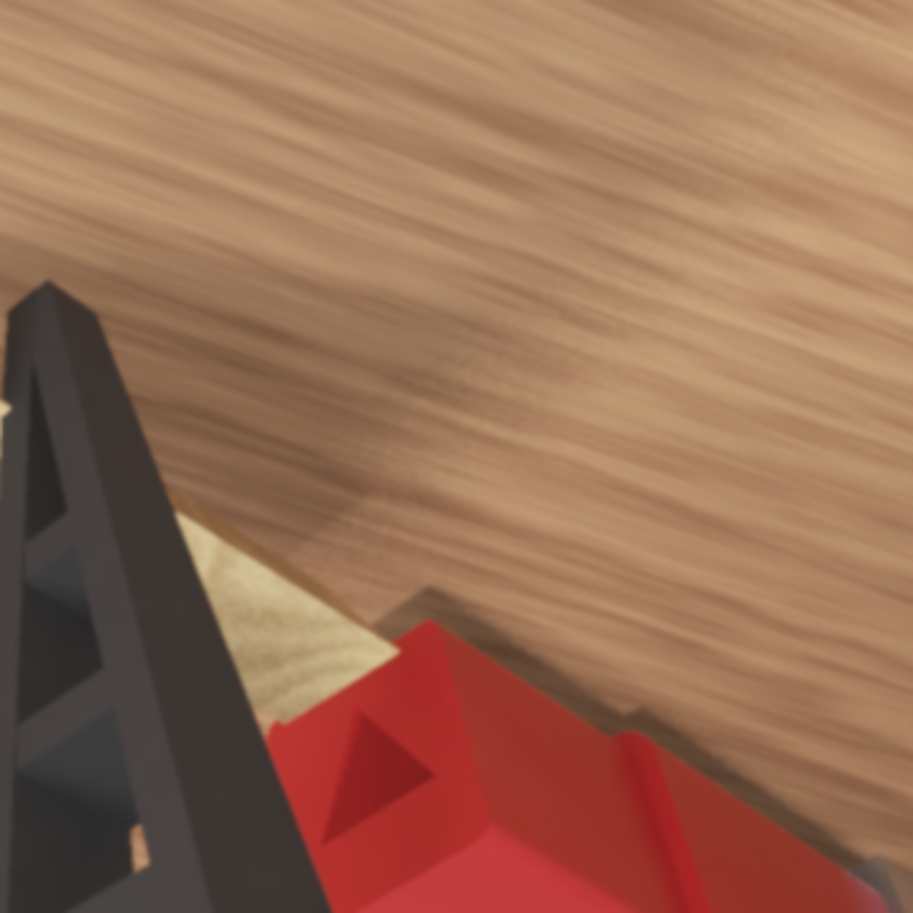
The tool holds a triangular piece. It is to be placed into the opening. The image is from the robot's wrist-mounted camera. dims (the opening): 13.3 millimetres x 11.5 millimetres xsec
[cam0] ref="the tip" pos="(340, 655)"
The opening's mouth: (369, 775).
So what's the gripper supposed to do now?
Roll the triangular piece 2° counterclockwise, as seen from its rear end. Shift the triangular piece 7.3 mm toward the bottom of the picture and 4.8 mm to the far side. Then guide it straight in.
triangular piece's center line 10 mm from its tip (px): (256, 604)
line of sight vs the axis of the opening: 48°
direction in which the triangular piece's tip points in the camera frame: [0.76, 0.50, 0.42]
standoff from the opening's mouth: 13.5 mm
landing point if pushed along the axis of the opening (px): (445, 722)
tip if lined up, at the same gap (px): (264, 712)
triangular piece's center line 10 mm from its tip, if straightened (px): (257, 603)
